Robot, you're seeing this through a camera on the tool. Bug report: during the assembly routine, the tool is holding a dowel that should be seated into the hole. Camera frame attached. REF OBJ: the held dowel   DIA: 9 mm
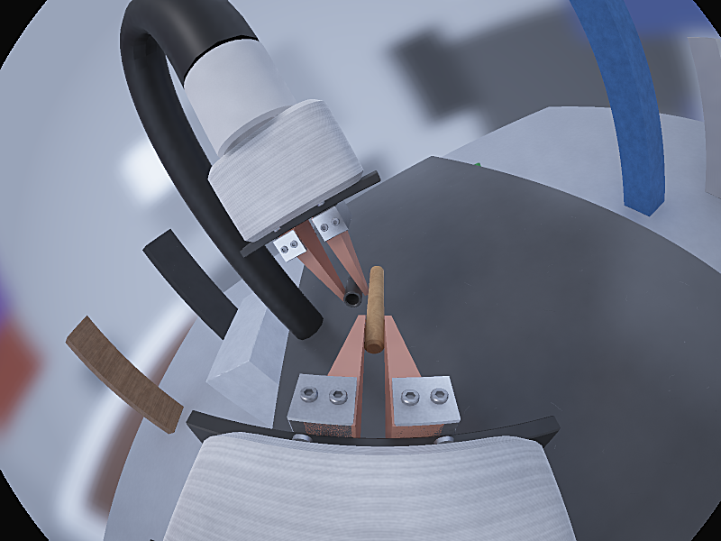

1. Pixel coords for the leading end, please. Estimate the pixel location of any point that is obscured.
(377, 270)

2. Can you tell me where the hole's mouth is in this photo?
(352, 299)

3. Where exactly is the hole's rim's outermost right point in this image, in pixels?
(358, 300)

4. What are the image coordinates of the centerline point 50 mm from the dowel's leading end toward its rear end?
(375, 317)

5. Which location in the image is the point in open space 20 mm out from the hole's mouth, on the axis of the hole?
(350, 315)

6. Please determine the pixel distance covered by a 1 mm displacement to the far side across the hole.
1.2

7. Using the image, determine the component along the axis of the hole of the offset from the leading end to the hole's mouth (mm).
2 mm

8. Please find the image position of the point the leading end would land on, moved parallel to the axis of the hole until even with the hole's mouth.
(377, 269)

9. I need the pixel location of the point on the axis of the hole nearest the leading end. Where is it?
(352, 301)

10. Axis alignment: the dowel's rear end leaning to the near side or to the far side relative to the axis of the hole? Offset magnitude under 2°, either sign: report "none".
Far side

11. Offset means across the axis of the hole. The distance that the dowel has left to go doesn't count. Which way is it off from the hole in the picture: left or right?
Right

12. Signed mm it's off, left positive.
-15 mm

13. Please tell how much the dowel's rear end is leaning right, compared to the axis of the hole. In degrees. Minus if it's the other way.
-0.9

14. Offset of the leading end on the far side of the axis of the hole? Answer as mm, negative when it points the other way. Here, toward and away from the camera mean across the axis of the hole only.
-26
